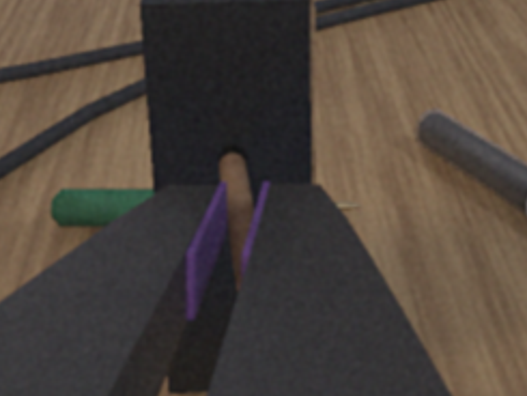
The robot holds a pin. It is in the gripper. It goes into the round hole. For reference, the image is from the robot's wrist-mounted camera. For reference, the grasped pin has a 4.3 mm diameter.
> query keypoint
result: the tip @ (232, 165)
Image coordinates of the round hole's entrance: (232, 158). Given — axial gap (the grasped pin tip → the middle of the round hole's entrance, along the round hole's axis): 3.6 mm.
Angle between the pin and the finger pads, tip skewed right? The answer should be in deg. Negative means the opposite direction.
-11
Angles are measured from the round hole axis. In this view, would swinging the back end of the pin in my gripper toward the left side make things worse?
No
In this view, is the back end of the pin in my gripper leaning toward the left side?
No
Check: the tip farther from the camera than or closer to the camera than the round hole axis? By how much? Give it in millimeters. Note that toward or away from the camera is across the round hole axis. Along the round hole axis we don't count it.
Closer, 0.9 mm
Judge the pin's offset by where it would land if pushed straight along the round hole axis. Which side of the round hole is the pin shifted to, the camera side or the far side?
The camera side, 0.9 mm.
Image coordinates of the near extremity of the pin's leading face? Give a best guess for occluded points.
(232, 153)
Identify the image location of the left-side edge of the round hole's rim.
(218, 158)
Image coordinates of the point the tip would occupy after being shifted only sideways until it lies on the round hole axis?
(232, 170)
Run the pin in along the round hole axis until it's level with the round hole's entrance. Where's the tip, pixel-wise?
(232, 153)
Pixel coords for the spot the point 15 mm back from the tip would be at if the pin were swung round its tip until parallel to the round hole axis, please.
(229, 219)
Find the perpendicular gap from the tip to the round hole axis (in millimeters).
0.9 mm
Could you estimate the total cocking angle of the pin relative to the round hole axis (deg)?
7°
